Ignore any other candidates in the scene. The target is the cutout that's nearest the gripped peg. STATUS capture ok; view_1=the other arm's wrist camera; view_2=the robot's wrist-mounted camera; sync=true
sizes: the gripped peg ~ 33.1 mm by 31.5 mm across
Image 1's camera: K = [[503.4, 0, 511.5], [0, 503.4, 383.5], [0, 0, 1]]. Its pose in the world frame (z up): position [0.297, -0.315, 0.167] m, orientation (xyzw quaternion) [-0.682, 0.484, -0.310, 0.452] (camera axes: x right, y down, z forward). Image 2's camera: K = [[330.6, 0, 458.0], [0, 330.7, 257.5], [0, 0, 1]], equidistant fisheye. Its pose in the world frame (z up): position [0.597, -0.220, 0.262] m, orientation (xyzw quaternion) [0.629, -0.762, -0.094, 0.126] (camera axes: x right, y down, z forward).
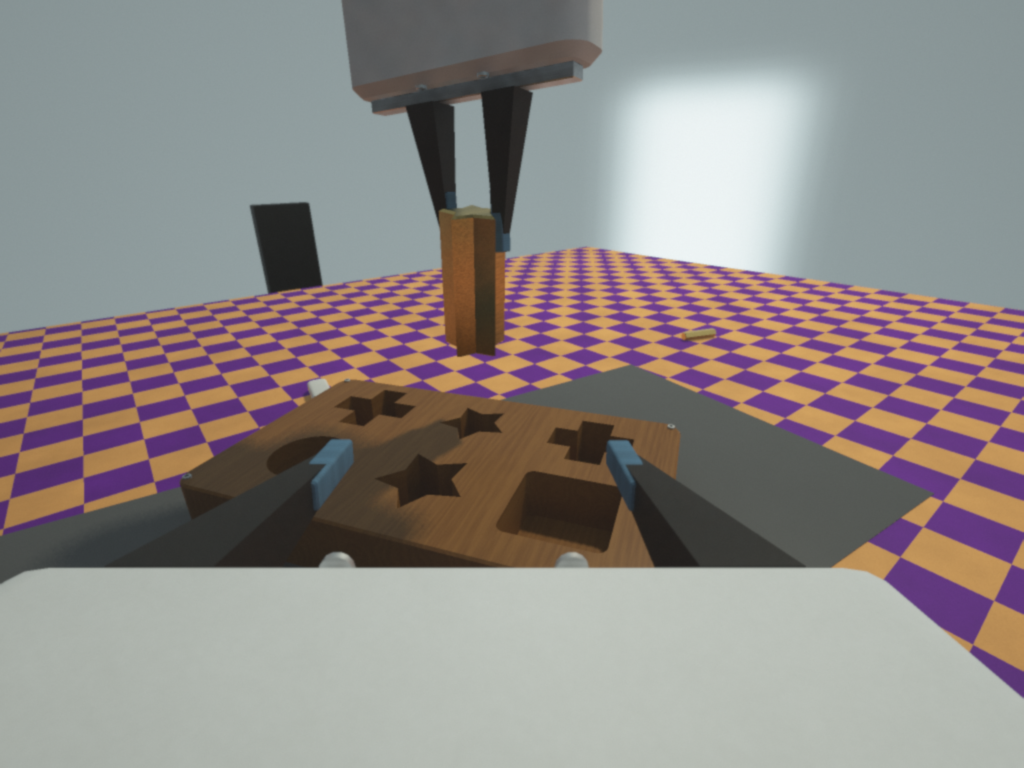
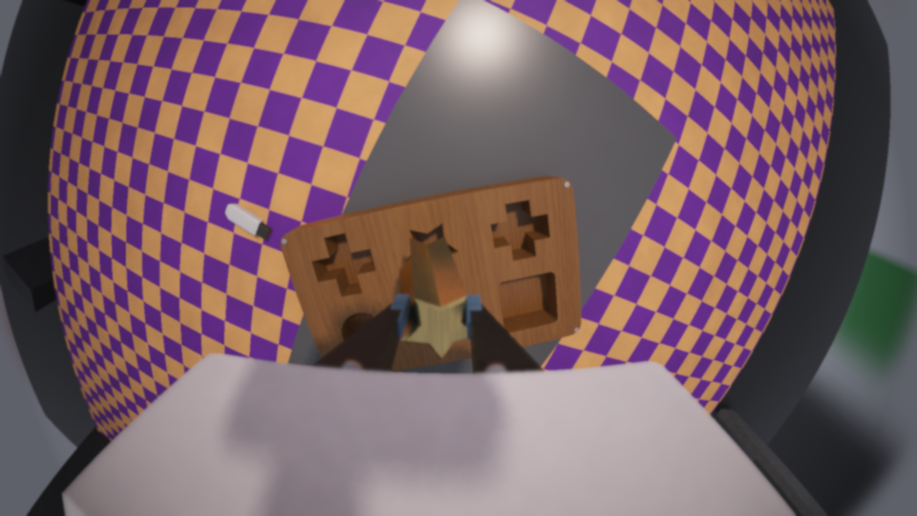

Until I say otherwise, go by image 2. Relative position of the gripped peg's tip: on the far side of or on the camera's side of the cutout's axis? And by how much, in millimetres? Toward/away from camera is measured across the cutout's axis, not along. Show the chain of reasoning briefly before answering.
Image 2: tip at (427, 258), cutout at (430, 248)
Image 1: tip at (475, 346), cutout at (474, 422)
Let g be the gap along the axis, d the offset away from image 2's camera, and s the offset to the right in image 2
s ≈ -1.8 mm
In image 2 it looks 6.3 mm out along the axis: 0.27 g + 0.96 d + 0.01 s = 6.3
In image 1 it looks 42.1 mm out along the axis: 0.89 g - 0.36 d - 0.29 s = 42.1
Solving: g = 44.3 mm, d = -5.9 mm
Answer: 5.9 mm to the camera's side
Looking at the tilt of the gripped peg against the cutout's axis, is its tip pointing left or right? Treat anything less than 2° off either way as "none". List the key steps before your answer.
Tip at (427, 258)
50 mm back along its center line: (435, 300)
If it were straight, that would be at (425, 292)
The difference has a component of 10.2 px right
At about 2.2 px/mm, that's 10.2 / 2.2 = 4.6 mm
Its tail end leans asin(4.6 / 50) = 5° that way, so its tip points left
Answer: Left
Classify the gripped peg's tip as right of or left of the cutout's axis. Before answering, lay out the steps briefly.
Tip at (427, 258), cutout at (430, 248)
Gap along the axis ≈ 44.4 mm
Pushed straight in, it lands at (428, 240)
Its miss has a component of 2.5 px left
Scale that way ≈ 1.38 px/mm
Offset = 2.5 / 1.38 = 1.8 mm
Answer: Left
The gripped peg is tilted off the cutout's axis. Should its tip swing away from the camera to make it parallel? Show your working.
Tip at (427, 258)
50 mm back along its center line: (435, 300)
If it were straight, that would be at (425, 292)
The difference has a component of 8.0 px away from the camera
At about 2.0 px/mm, that's 8.0 / 2.0 = 4.0 mm
Its tail end leans asin(4.0 / 50) = 5° that way, so its tip points towards the camera
Answer: Yes
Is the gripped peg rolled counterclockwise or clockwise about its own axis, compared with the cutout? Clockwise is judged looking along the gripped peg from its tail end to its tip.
Clockwise
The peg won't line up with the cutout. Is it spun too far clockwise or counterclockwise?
It's spun 11° too far clockwise.
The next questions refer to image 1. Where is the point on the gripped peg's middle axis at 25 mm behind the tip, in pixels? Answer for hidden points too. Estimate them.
(474, 304)
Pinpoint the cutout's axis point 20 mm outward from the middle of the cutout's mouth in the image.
(473, 391)
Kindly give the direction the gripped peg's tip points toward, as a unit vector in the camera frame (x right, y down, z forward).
[-0.02, 0.86, 0.50]
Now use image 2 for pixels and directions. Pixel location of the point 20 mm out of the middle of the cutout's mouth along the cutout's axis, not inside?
(430, 256)
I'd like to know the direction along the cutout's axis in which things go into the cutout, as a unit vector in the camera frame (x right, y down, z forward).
[-0.07, -0.30, 0.95]
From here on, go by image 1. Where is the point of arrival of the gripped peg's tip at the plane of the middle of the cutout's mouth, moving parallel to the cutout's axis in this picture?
(478, 417)
